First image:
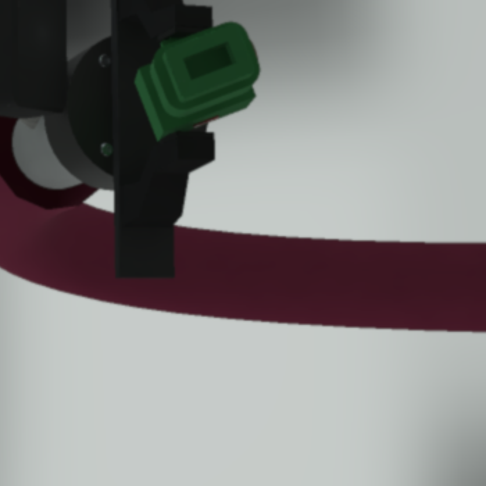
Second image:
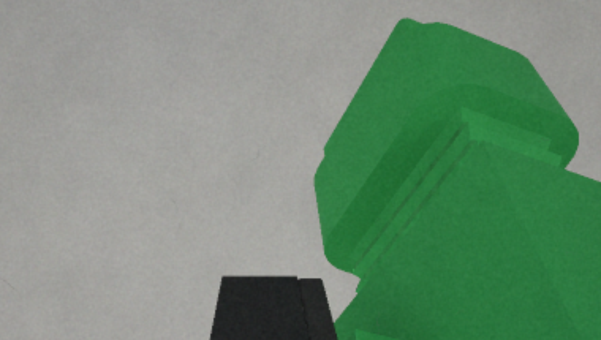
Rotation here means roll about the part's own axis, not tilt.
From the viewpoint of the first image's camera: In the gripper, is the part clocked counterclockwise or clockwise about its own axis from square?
counterclockwise
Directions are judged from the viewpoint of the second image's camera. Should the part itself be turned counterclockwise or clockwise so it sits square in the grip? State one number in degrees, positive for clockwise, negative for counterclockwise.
-20
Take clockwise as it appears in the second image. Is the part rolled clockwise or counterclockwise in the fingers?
clockwise
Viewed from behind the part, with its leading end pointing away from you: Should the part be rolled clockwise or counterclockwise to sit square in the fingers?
counterclockwise
